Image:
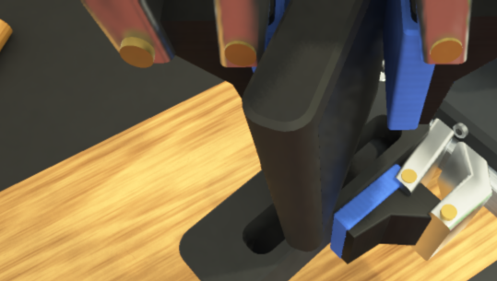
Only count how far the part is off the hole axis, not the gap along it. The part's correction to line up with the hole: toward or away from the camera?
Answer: Toward

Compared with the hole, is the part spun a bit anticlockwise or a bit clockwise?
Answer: anticlockwise

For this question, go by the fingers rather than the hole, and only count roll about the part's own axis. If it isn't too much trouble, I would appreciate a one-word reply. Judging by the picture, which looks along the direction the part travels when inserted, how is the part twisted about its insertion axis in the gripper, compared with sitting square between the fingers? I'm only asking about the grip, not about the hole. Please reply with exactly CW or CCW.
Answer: CW

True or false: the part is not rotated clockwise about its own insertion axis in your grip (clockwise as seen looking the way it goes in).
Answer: False

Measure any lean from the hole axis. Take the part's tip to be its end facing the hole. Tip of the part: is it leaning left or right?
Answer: Left.

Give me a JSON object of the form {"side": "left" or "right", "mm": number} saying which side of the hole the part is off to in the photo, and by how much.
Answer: {"side": "right", "mm": 3}

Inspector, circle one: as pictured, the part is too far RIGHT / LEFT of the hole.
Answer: Right

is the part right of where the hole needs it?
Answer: yes
